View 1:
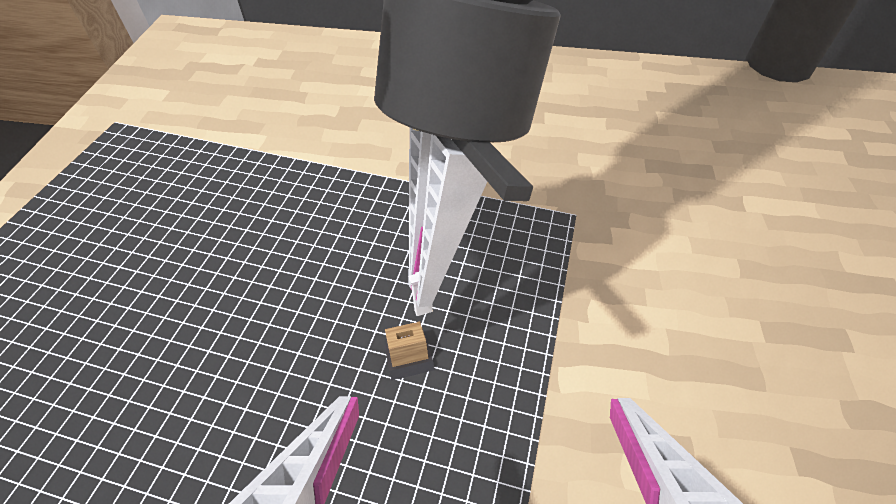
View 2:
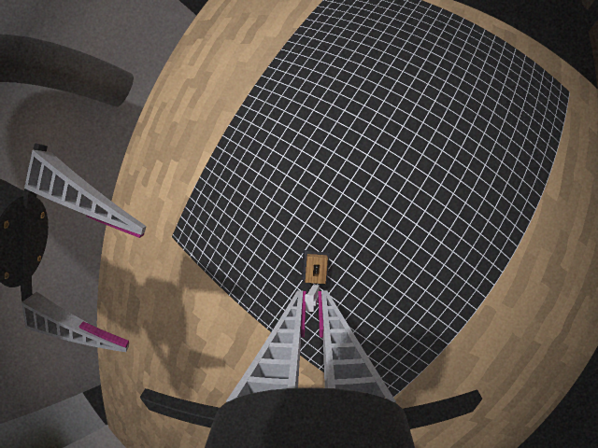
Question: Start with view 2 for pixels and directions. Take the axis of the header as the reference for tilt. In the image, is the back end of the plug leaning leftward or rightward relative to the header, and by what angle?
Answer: Leftward, 9°

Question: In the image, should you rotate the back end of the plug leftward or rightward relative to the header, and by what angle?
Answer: Rightward, 9°

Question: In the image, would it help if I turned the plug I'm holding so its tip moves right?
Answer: No

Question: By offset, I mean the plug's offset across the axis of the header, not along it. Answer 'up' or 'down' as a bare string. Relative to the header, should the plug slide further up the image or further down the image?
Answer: up
